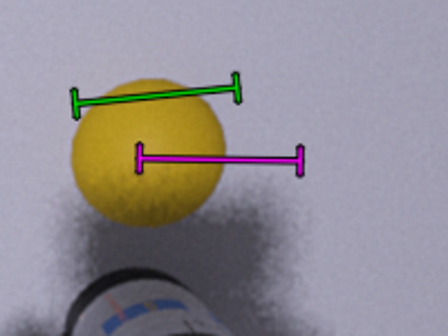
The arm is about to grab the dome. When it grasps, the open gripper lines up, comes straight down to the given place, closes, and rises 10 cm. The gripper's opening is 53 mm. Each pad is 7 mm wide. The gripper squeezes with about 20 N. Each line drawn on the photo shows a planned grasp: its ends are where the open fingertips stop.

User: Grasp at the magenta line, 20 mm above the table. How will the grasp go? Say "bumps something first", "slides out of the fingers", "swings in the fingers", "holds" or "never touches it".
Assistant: bumps something first
